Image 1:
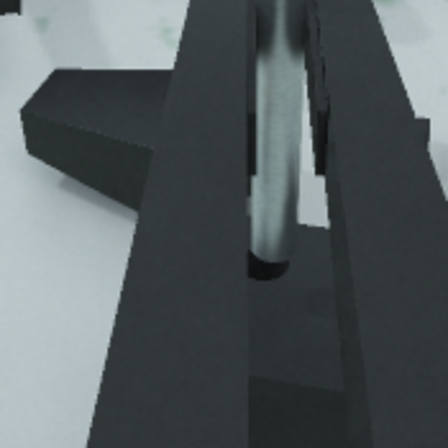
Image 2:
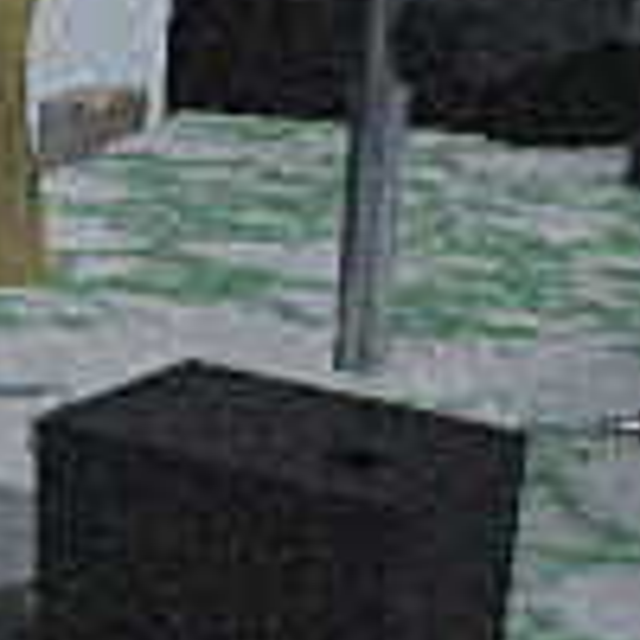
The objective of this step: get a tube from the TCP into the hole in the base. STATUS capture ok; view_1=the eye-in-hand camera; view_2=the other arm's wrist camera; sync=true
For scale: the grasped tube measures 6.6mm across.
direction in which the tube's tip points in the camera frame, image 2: [-0.01, 0.88, 0.47]
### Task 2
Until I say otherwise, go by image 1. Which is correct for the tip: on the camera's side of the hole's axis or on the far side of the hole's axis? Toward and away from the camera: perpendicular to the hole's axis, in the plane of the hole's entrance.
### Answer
camera's side
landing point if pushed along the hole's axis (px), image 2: [354, 442]
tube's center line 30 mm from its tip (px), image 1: [278, 74]
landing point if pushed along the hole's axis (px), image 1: [273, 292]
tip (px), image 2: [360, 366]
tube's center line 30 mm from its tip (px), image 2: [379, 103]
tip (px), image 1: [274, 247]
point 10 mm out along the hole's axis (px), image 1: [264, 215]
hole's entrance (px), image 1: [263, 263]
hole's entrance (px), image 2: [350, 459]
